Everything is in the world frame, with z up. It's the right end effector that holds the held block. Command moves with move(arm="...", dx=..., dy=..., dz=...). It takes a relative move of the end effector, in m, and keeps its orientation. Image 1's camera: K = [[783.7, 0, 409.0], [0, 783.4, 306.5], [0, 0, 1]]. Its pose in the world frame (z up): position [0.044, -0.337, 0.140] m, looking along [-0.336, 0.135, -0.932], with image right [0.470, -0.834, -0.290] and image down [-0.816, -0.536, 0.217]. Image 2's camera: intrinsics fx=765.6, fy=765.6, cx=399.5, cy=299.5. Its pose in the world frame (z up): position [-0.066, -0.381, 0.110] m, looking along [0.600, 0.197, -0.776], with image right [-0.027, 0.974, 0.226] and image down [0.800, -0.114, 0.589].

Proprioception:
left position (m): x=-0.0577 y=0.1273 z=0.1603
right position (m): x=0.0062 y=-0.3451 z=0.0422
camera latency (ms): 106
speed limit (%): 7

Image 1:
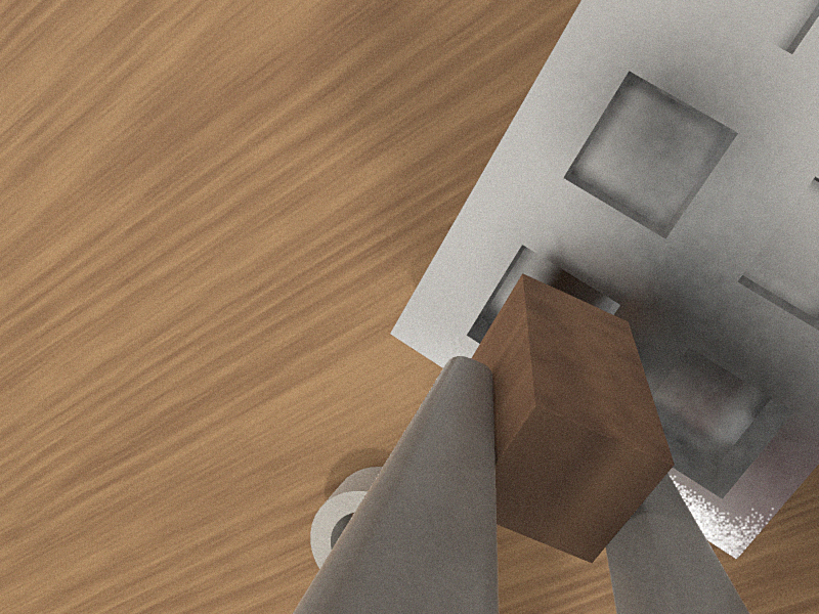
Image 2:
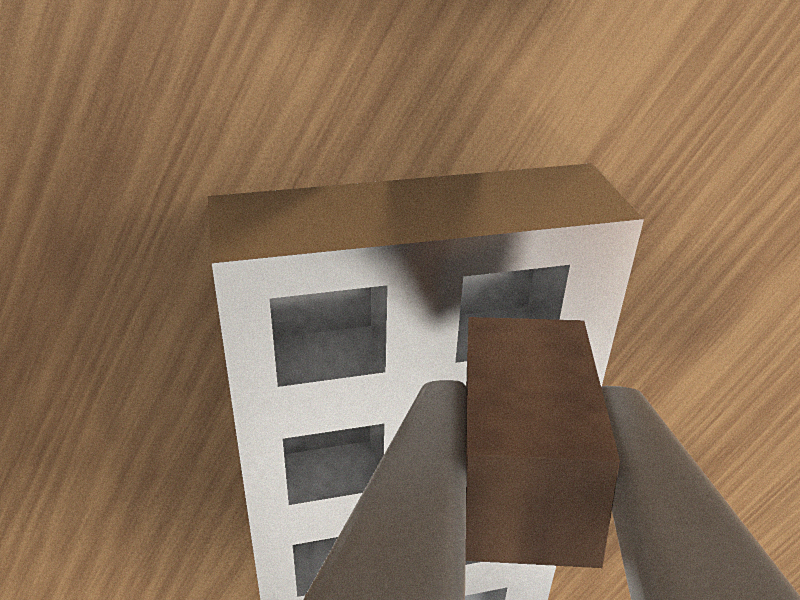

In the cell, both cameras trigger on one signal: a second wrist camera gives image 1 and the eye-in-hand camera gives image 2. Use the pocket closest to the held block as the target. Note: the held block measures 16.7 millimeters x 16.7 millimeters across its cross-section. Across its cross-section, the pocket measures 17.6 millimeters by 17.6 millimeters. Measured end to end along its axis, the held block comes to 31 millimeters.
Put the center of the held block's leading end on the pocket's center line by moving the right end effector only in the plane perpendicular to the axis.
move(arm="right", dx=-0.0007, dy=0.0022, dz=0.0000)
